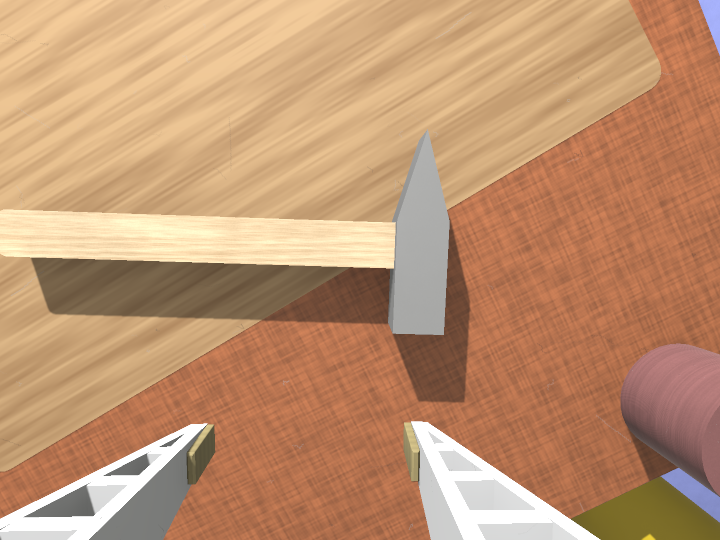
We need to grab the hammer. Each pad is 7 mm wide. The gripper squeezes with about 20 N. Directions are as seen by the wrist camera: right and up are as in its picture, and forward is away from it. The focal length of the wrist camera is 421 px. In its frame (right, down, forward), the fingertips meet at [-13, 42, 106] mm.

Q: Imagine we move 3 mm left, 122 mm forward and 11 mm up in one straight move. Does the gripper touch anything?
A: No.
